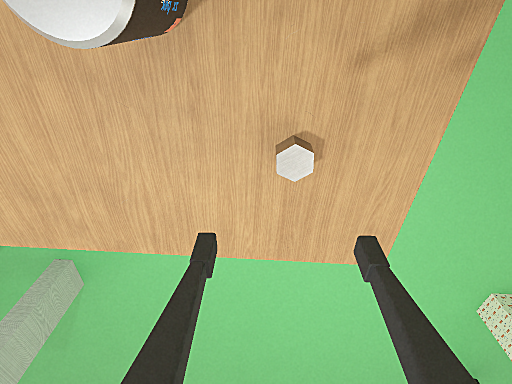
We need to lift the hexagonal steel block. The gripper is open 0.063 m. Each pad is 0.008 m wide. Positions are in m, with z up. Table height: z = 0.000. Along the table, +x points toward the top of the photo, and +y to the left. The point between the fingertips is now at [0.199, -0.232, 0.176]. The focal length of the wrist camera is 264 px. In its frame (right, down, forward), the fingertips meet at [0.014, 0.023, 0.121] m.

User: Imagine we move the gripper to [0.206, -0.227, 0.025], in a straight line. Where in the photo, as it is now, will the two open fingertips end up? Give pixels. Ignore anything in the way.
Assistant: [237, 119] and [305, 120]

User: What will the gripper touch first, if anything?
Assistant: Nothing

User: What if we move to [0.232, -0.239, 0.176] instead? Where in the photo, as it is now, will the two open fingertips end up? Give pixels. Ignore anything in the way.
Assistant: [228, 181] and [391, 183]

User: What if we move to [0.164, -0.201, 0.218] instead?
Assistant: [133, 374] and [288, 380]

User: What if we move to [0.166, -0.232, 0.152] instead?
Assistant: [227, 252] and [332, 255]
